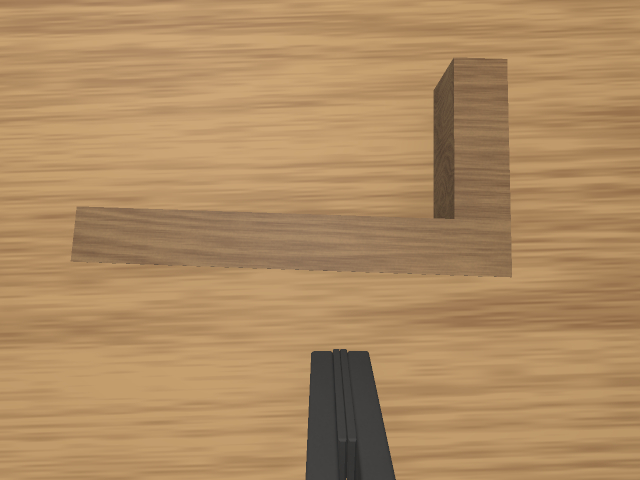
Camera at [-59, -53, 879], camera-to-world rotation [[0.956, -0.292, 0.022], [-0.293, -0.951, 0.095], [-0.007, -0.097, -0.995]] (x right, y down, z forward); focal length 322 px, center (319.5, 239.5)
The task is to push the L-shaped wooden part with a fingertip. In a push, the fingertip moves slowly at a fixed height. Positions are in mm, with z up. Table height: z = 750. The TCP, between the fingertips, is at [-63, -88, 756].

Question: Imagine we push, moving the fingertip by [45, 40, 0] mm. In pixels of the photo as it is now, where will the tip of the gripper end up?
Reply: [420, 230]

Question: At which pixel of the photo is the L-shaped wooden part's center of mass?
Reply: [343, 216]

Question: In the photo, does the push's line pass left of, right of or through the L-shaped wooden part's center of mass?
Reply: Right of it

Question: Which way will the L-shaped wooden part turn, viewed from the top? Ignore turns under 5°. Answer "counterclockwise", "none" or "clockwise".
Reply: counterclockwise

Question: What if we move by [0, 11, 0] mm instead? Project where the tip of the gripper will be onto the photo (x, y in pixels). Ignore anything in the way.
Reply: [331, 339]
